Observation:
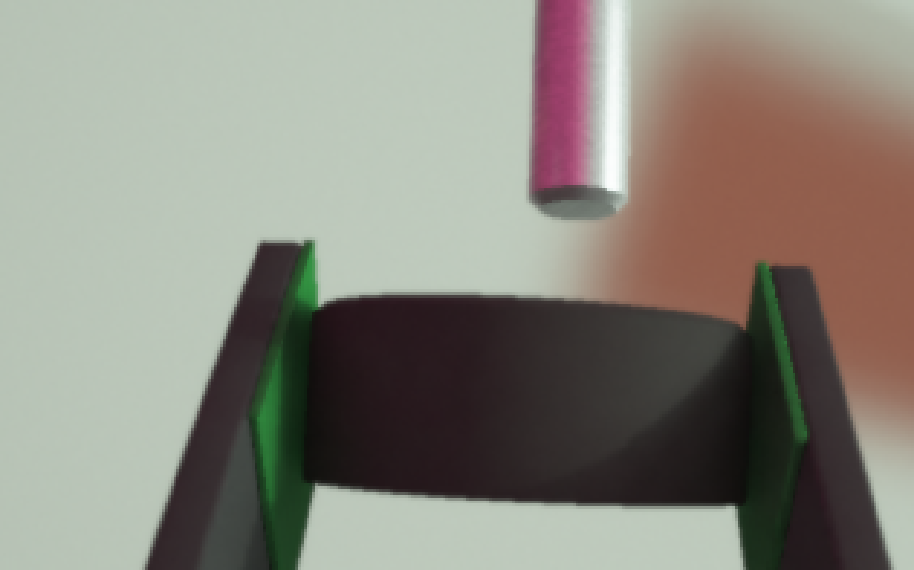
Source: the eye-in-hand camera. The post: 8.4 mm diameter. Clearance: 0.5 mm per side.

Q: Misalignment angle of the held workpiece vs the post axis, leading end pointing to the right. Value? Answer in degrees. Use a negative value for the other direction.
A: 2
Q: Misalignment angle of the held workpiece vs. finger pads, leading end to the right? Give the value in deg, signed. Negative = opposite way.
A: 1
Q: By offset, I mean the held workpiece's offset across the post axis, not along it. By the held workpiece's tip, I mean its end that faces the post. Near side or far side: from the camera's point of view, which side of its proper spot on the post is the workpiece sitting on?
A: Far side
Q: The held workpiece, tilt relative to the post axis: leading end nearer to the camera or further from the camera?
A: Nearer
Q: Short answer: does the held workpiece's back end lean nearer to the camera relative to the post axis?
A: No
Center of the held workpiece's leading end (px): (533, 320)
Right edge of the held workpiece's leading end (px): (750, 332)
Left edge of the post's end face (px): (538, 209)
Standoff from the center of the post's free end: 0.85 cm
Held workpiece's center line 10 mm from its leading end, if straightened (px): (530, 437)
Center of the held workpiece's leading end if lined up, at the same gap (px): (576, 310)
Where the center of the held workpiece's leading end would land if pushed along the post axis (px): (535, 223)
